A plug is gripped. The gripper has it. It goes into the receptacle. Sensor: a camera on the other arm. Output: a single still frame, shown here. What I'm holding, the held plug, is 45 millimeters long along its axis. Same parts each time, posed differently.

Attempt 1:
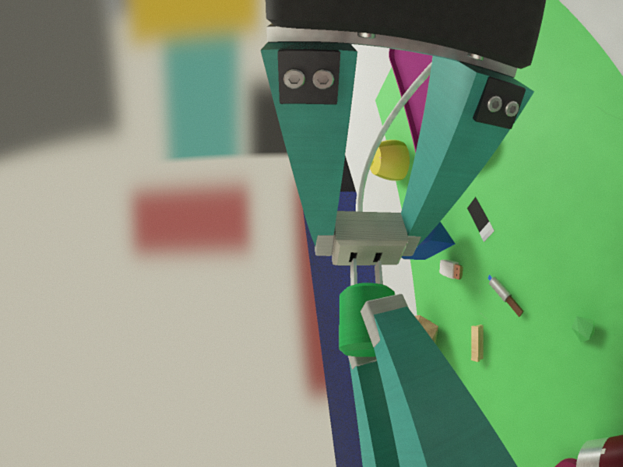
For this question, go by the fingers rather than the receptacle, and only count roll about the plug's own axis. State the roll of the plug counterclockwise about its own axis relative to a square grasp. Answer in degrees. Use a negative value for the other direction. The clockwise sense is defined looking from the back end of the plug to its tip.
0
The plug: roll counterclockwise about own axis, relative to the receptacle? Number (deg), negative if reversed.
-5
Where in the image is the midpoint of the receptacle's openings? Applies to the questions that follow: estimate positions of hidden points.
(365, 257)
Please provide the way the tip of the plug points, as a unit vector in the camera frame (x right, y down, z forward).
[0.06, -0.82, 0.57]

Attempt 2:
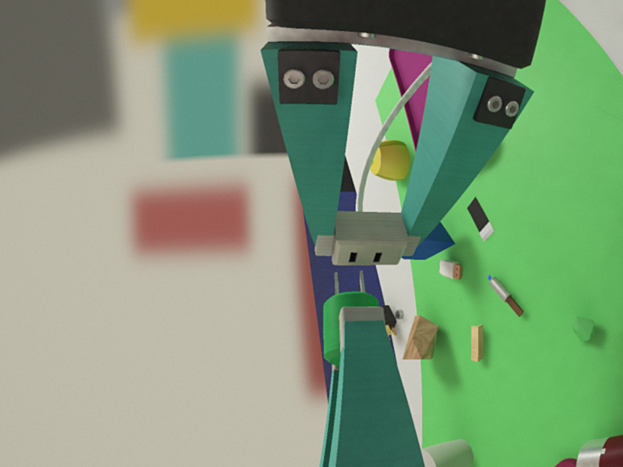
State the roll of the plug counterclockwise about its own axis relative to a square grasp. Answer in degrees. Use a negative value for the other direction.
+9
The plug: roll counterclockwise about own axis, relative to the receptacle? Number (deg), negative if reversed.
+9
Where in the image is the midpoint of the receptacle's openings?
(365, 257)
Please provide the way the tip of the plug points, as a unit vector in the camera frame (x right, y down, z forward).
[0.03, -0.73, 0.68]

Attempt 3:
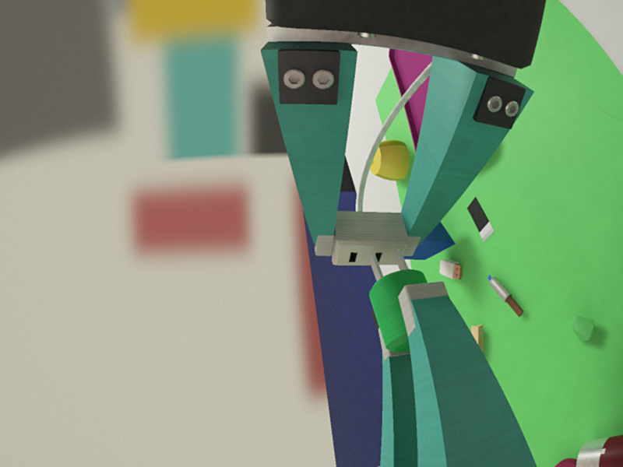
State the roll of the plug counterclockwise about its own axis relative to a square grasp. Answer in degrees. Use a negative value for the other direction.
+3
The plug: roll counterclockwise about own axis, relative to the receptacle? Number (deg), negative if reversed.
+3
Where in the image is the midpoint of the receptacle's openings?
(365, 257)
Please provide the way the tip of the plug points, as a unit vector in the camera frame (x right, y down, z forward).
[-0.16, -0.74, 0.65]

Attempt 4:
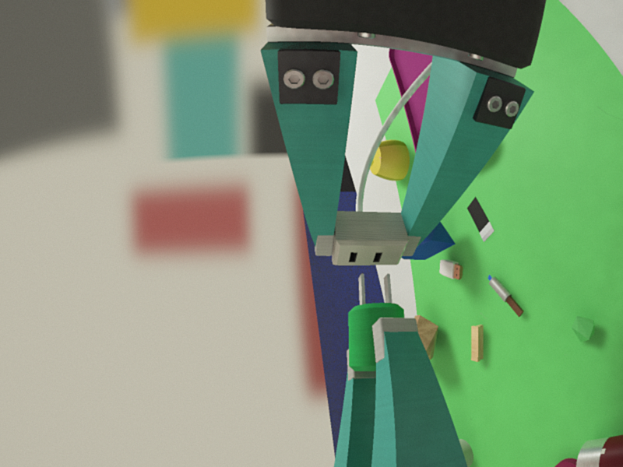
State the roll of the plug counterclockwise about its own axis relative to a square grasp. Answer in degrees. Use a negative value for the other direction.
+10
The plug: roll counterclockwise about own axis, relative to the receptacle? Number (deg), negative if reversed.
+1
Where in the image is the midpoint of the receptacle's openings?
(365, 257)
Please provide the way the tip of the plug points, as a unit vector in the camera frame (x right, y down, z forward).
[0.02, -0.90, 0.44]

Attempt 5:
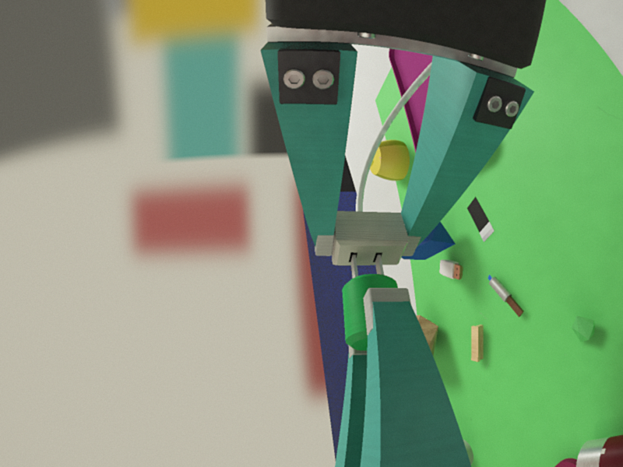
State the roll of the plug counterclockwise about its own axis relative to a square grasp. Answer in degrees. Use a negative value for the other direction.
+3
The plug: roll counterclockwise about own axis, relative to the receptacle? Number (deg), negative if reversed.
0
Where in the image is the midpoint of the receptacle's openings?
(365, 257)
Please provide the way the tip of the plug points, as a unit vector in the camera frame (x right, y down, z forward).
[0.01, -0.75, 0.66]

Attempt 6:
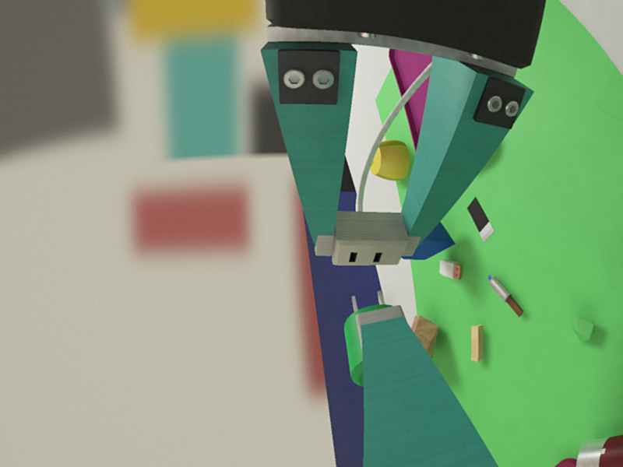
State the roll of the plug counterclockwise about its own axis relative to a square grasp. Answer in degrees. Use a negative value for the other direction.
0
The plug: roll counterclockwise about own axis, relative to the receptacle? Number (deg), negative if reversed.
+14
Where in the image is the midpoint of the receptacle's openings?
(365, 257)
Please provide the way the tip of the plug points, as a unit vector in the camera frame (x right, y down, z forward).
[0.00, -0.46, 0.89]

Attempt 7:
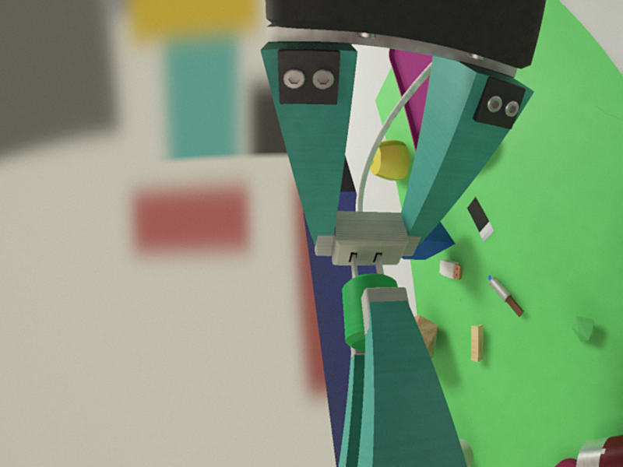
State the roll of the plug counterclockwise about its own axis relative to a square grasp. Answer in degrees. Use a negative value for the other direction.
0
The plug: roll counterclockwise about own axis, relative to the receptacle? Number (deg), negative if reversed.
0
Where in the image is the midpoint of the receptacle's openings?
(365, 257)
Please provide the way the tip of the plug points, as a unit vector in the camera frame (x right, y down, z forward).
[0.01, -0.75, 0.66]

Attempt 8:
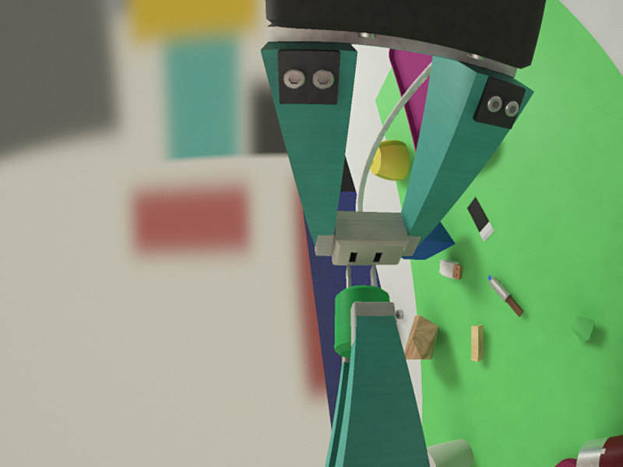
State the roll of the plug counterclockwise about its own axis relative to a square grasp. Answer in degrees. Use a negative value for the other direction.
0
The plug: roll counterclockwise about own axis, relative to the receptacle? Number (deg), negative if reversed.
+1
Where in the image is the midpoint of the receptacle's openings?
(365, 257)
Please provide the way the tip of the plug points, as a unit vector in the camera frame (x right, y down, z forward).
[0.06, -0.77, 0.64]
